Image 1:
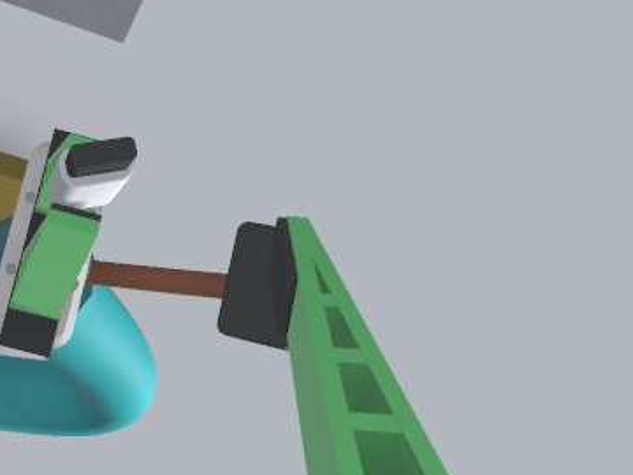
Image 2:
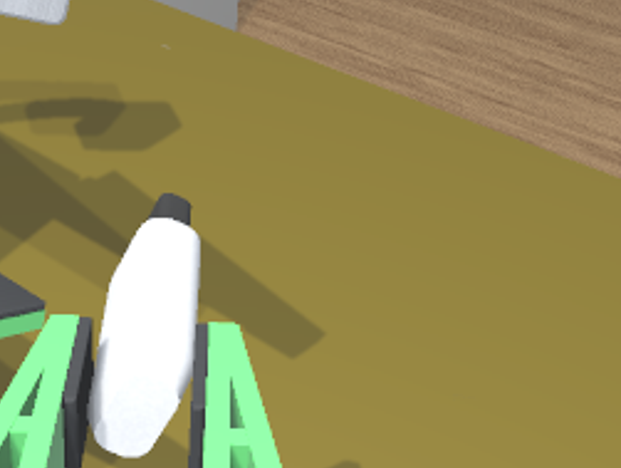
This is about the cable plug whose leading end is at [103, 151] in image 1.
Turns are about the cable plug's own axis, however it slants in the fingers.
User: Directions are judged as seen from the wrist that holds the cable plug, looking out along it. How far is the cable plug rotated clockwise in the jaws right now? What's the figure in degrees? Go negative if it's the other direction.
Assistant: 24

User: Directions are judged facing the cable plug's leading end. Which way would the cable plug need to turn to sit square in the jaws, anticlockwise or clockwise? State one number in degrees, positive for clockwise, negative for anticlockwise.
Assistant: 24
